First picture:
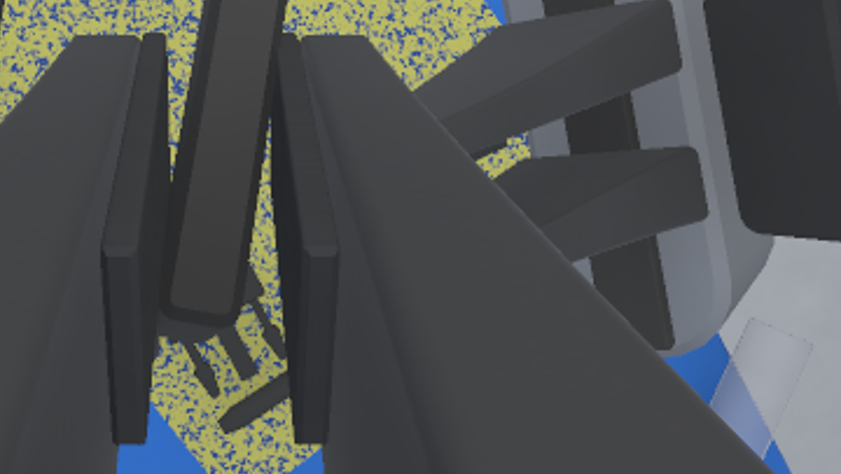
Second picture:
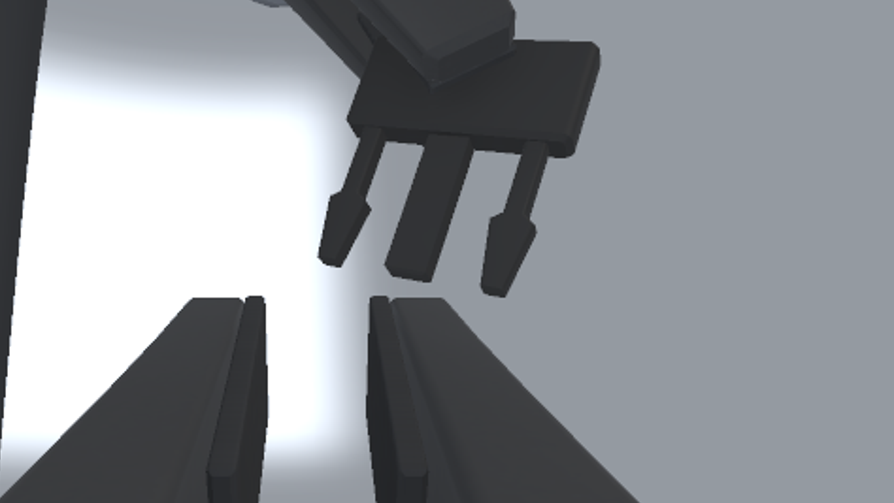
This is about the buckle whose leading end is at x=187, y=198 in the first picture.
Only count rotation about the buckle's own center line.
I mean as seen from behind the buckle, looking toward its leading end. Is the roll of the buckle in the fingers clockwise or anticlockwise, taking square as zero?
Clockwise
